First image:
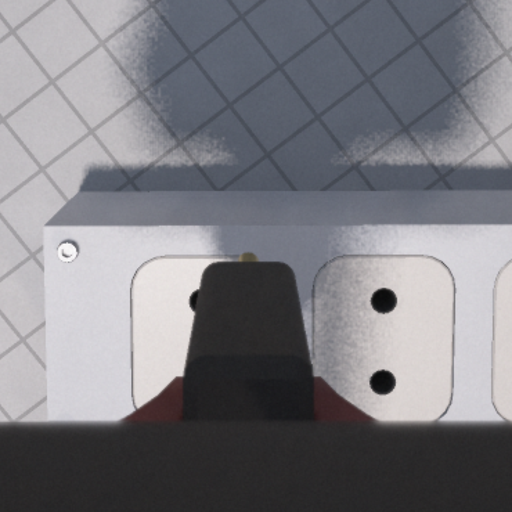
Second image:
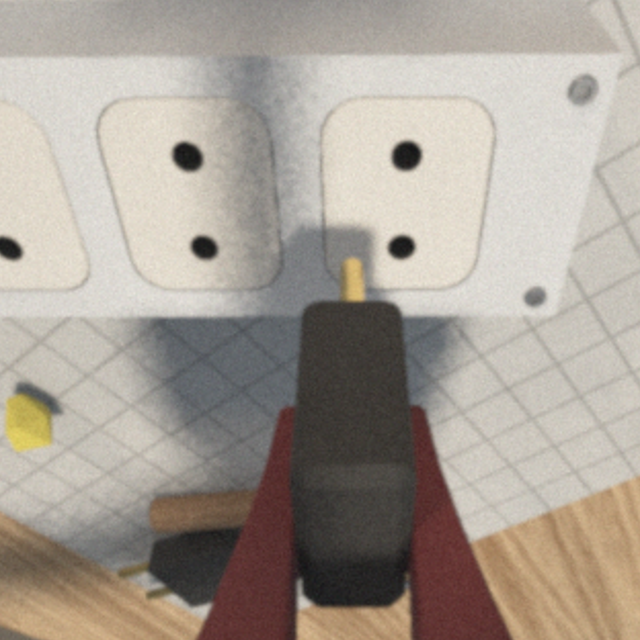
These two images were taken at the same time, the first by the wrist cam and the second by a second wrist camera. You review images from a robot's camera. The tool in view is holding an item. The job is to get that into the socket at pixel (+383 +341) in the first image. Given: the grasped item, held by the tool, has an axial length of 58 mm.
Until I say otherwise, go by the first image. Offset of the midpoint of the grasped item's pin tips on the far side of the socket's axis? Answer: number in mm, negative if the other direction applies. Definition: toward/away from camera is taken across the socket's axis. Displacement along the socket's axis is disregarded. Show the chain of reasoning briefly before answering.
The first image: leading end at (248, 307), socket at (383, 341)
The second image: leading end at (351, 309), socket at (196, 205)
Let g be the gap along the axis, d the offset away from the first image's camera, and s the offset to the right in the first image
s ≈ -26.0 mm
In the first image it looks -16.1 mm out along the axis: 0.45 g + 0.88 d + 0.15 s = -16.1
In the second image it looks 7.2 mm out along the axis: 0.5 g - 0.66 d + 0.56 s = 7.2
Solving: g = 15.1 mm, d = -21.6 mm
Answer: -21.6
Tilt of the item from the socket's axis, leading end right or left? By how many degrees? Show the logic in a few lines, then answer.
Leading end at (248, 307)
30 mm back along its center line: (248, 381)
If it were straight, that would be at (250, 381)
The difference has a component of 1.9 px left
At about 6.23 px/mm, that's 1.9 / 6.23 = 0.3 mm
Its rear end leans asin(0.3 / 30) = 1° that way, so its leading end points right
Answer: Right, 1 degree
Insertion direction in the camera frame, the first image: [-0.01, -0.07, 1.00]
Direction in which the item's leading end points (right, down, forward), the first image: [0.00, -0.08, 1.00]
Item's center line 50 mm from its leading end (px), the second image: (353, 511)
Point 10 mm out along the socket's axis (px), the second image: (187, 231)
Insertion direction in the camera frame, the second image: [0.01, -0.74, 0.67]
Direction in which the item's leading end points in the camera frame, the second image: [0.00, -0.73, 0.68]
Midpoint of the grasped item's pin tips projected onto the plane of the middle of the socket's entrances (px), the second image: (352, 267)
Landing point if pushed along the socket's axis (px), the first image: (247, 281)
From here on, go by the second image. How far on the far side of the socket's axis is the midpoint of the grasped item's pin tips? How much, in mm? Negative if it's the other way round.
7.1
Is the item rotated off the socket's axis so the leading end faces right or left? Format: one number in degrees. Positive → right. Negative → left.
0
